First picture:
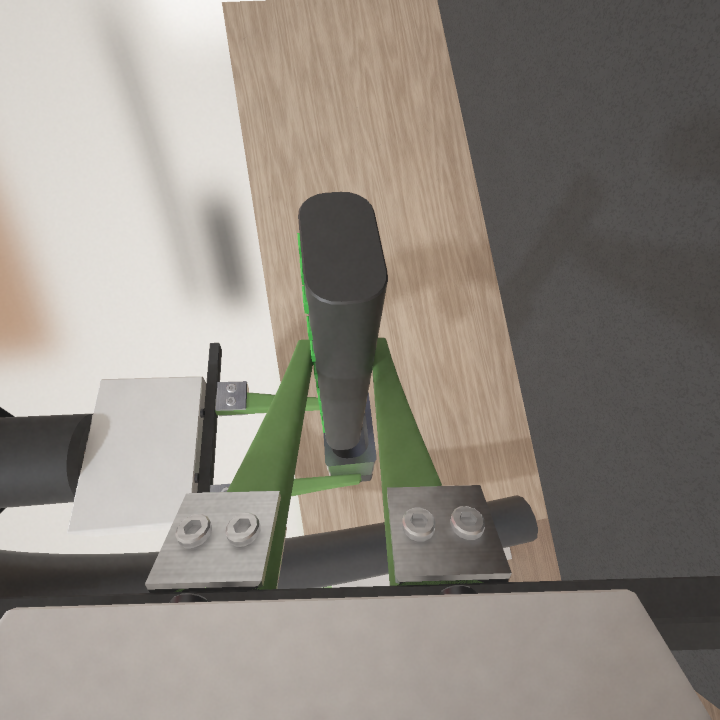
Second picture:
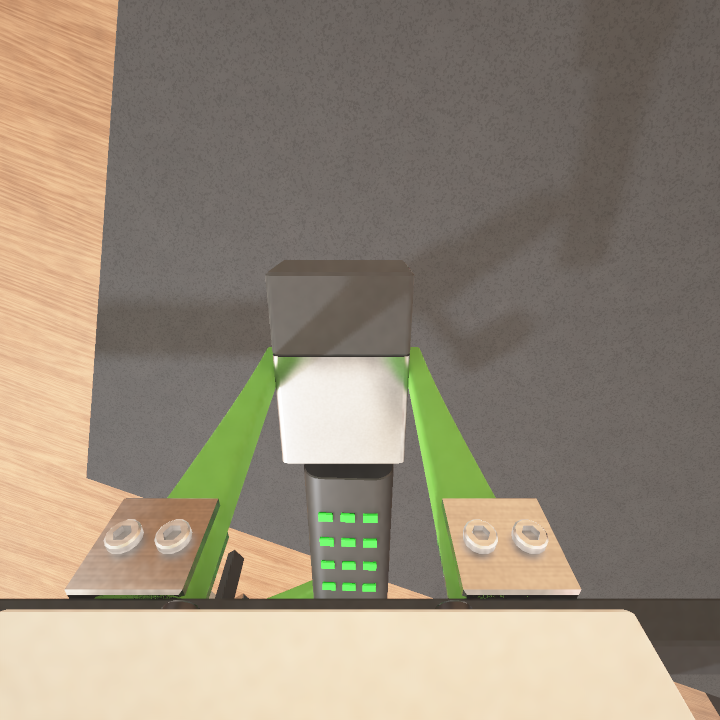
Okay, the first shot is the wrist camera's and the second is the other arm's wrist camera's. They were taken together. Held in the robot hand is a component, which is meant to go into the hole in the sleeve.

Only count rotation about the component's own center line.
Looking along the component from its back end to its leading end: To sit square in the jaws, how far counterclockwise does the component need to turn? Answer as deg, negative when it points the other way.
-6.4
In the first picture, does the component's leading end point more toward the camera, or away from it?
Away
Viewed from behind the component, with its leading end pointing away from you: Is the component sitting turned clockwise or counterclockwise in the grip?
Counterclockwise
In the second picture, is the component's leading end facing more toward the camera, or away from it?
Toward
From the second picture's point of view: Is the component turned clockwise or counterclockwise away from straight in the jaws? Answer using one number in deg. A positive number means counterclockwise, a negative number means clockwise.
-6.4
